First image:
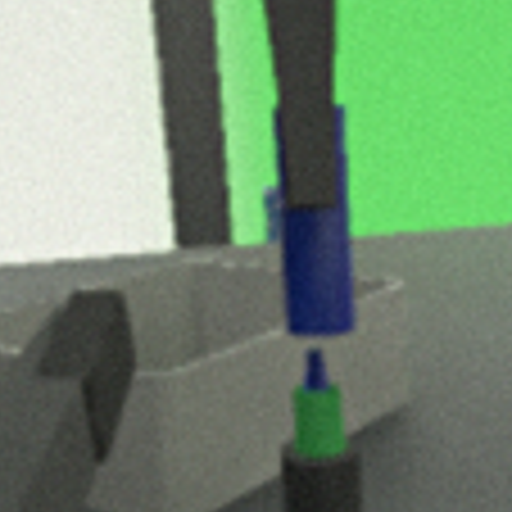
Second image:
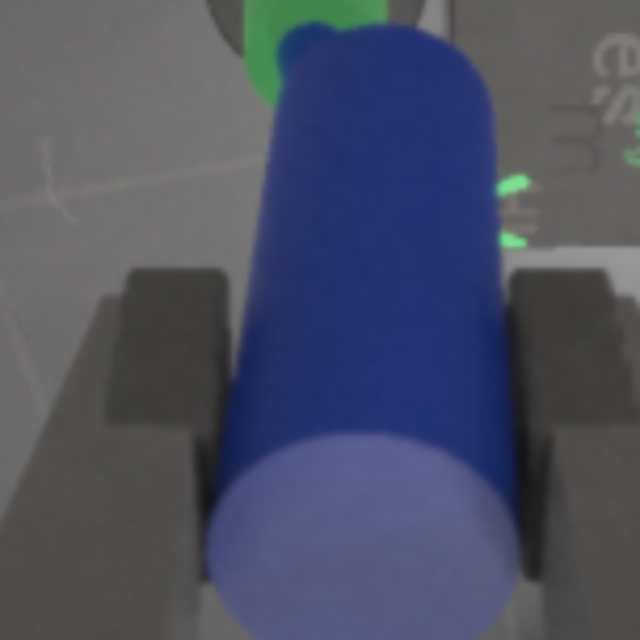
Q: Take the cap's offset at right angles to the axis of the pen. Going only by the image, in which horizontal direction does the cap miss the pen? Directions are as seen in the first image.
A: Rightward
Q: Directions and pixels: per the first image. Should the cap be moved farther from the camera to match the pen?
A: Yes
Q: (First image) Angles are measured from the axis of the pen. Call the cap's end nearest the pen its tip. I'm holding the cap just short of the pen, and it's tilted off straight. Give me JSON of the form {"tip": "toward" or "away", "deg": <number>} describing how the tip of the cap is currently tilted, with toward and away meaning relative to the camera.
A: {"tip": "toward", "deg": 3}
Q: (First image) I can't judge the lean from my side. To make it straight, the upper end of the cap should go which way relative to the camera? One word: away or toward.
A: toward
